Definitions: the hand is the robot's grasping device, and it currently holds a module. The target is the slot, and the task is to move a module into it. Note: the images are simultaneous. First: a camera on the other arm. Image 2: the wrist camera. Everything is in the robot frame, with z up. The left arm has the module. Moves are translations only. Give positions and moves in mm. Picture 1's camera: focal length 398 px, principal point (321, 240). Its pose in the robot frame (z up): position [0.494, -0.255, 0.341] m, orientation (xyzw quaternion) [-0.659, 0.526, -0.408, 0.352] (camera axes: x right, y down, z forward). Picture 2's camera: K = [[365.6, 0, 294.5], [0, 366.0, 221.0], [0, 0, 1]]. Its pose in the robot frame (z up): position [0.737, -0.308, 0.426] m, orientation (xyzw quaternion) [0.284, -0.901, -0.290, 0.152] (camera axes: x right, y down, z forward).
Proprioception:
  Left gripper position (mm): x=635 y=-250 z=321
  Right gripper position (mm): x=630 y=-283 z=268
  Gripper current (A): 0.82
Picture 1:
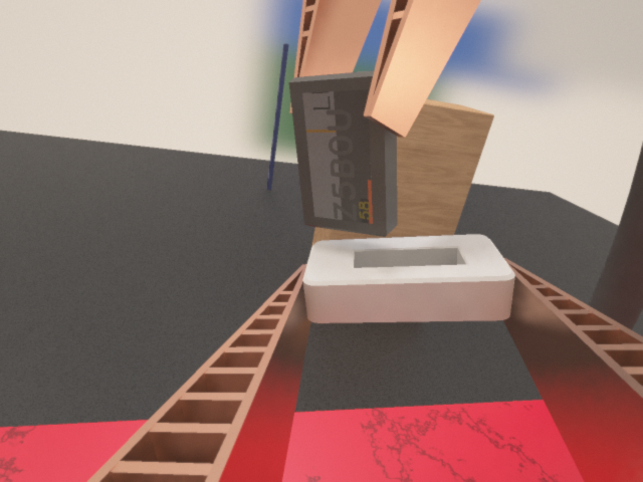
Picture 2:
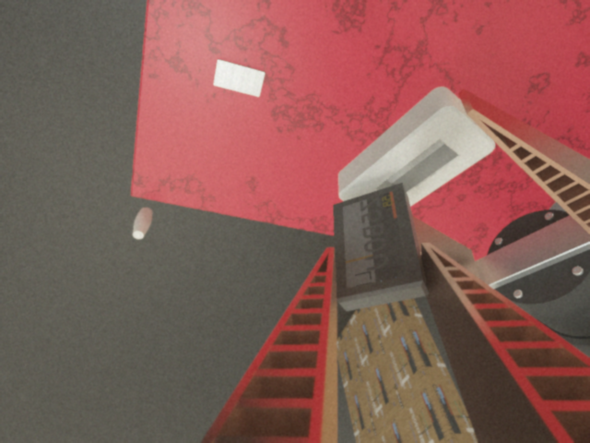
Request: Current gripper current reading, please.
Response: 0.82 A
